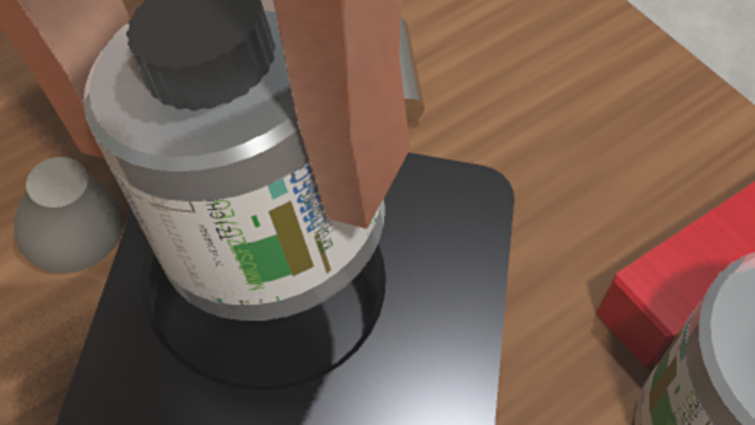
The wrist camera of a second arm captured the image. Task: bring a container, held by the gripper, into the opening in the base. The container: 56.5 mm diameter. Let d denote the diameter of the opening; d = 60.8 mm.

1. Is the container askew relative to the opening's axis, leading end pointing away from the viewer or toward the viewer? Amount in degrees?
6° toward
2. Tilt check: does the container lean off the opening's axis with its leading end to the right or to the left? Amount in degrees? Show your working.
Leading end at [272, 226]
50 mm back along its center line: [218, 84]
If it were straight, that would be at [273, 99]
The difference has a component of 55.4 px to the left
At about 4.74 px/mm, that's 55.4 / 4.74 = 11.7 mm
Its back end leans asin(11.7 / 50) = 14° that way, so its leading end points to the right
So: 14° right
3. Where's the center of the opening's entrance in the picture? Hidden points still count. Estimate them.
[263, 274]
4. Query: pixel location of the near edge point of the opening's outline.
[263, 382]
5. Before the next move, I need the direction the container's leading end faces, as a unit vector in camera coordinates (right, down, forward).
[0.21, 0.68, 0.71]
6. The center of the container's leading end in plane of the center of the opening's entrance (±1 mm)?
no
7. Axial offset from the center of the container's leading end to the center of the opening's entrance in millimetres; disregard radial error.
24.4 mm
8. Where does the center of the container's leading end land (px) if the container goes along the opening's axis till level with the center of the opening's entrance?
[272, 275]
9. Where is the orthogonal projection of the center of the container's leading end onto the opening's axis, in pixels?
[263, 225]
